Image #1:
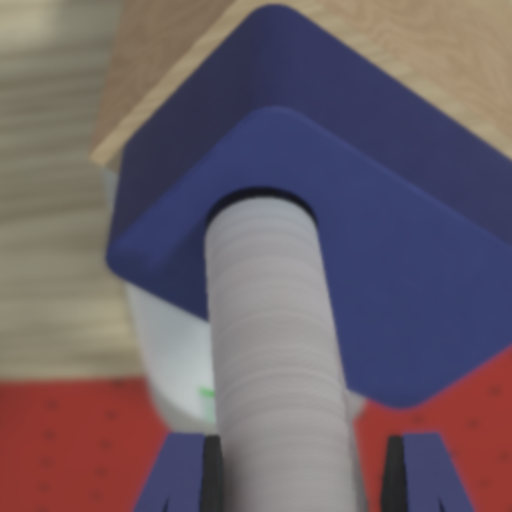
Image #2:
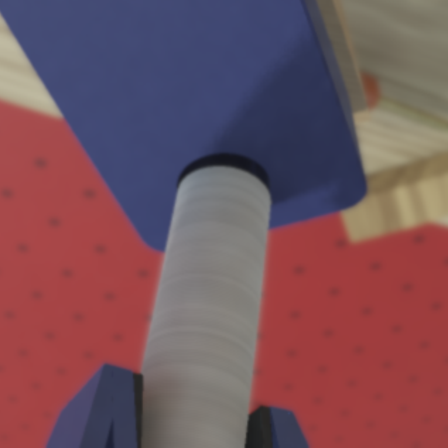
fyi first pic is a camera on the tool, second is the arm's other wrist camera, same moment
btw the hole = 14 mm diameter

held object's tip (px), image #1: (261, 241)
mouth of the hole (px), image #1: (261, 226)
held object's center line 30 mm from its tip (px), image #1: (285, 434)
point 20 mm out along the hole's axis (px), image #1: (260, 354)
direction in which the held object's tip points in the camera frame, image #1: [-0.11, -0.46, 0.88]
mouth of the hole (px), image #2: (223, 186)
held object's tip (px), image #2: (223, 199)
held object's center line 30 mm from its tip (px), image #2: (196, 377)
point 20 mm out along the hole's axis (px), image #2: (225, 293)
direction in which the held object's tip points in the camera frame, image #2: [0.15, -0.60, 0.79]
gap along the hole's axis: 3 mm
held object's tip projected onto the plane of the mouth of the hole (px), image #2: (223, 186)
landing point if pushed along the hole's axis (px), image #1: (261, 226)

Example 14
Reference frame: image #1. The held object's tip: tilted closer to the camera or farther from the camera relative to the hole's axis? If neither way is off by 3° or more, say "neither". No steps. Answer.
farther

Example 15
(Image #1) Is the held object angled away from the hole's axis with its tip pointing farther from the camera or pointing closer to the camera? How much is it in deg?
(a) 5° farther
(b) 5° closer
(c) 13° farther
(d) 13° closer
a

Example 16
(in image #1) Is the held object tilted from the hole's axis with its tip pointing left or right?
left
